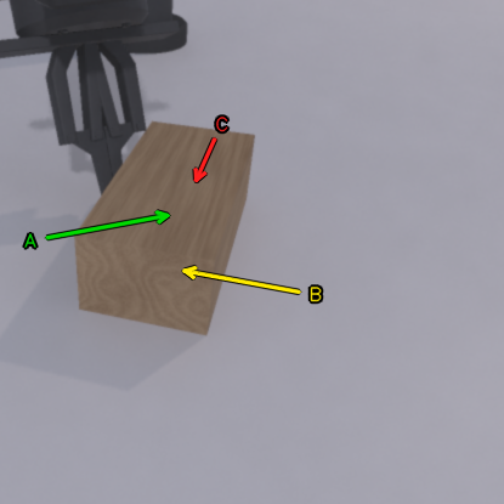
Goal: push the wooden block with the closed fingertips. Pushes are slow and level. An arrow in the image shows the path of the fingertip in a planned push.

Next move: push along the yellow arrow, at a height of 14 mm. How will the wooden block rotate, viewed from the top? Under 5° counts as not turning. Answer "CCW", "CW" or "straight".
CW
